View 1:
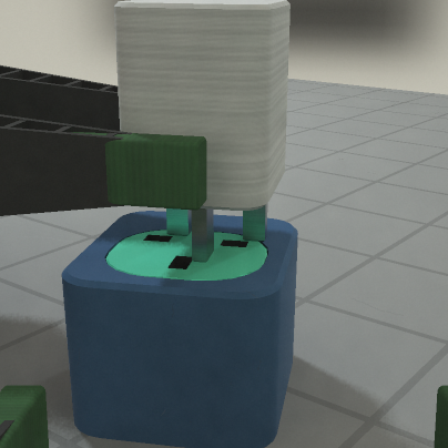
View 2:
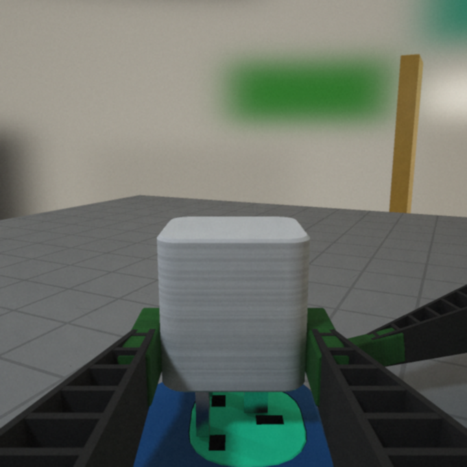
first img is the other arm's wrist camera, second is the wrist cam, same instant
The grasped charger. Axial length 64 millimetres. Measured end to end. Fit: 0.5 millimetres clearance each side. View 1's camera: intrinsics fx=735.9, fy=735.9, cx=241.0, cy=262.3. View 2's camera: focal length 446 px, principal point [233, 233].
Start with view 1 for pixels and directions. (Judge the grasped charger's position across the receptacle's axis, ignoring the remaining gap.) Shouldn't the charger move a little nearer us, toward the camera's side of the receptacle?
Yes
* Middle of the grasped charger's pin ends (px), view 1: [209, 247]
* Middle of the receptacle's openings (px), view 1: [188, 252]
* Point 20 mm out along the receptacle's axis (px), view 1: [186, 180]
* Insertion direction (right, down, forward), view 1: [-0.01, 0.93, 0.36]
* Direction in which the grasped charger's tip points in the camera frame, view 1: [-0.01, 0.93, 0.36]
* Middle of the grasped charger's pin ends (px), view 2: [233, 410]
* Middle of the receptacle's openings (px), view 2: [246, 419]
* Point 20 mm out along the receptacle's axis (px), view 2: [247, 364]
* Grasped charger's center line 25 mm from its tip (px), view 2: [233, 342]
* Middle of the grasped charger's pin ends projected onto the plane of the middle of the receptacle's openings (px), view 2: [233, 411]
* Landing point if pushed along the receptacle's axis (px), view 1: [209, 248]
